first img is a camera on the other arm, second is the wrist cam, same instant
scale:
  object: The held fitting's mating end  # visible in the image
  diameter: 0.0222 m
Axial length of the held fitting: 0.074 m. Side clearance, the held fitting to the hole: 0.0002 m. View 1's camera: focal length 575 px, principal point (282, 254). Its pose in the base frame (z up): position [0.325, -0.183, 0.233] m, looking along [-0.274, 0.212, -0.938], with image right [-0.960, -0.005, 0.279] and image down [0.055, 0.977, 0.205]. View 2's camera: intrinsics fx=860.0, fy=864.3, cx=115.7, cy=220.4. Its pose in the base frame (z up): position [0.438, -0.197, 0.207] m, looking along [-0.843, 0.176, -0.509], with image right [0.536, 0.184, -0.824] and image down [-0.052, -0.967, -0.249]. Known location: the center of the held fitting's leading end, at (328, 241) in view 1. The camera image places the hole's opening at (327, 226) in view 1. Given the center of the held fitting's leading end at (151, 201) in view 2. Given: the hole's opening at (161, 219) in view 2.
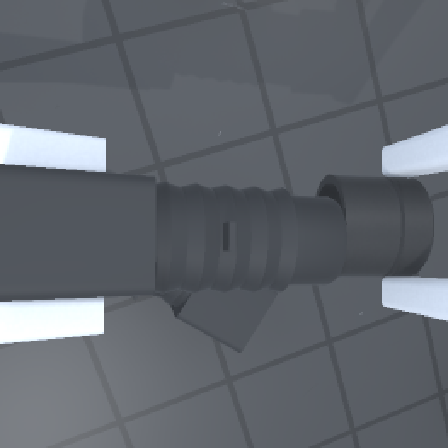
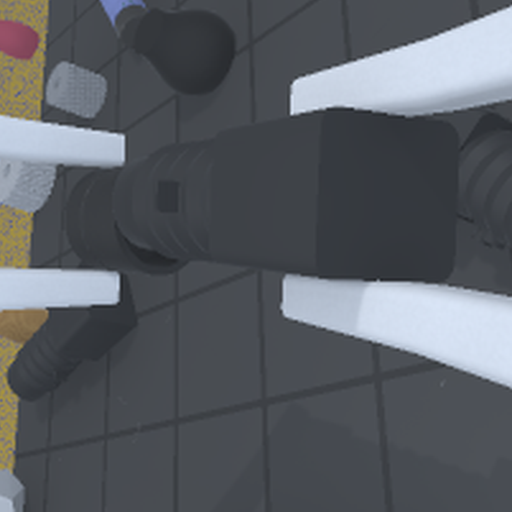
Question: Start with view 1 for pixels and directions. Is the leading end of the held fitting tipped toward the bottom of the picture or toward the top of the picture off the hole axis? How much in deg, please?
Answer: 1° down

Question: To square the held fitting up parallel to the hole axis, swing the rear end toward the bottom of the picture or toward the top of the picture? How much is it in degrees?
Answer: 1° down

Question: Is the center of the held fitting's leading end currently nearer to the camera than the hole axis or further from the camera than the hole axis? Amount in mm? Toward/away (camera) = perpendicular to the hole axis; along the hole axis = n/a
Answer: 3.9 mm nearer

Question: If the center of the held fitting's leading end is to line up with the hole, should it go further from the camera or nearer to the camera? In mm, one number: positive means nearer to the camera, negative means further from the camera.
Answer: -3.9

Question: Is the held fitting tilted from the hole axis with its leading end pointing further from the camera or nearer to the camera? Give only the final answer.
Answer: further
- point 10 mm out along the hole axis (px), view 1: (290, 225)
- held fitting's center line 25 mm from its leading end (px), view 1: (232, 239)
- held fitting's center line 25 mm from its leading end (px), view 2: (212, 200)
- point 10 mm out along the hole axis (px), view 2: (187, 219)
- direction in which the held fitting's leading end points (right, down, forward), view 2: [-0.47, -0.01, 0.88]
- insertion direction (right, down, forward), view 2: [-0.55, 0.00, 0.84]
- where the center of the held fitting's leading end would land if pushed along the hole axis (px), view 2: (149, 201)
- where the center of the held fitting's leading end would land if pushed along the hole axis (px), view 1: (332, 241)

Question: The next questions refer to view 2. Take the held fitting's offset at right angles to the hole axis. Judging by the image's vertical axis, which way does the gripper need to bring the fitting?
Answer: Down

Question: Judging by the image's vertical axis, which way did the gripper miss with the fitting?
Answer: Up
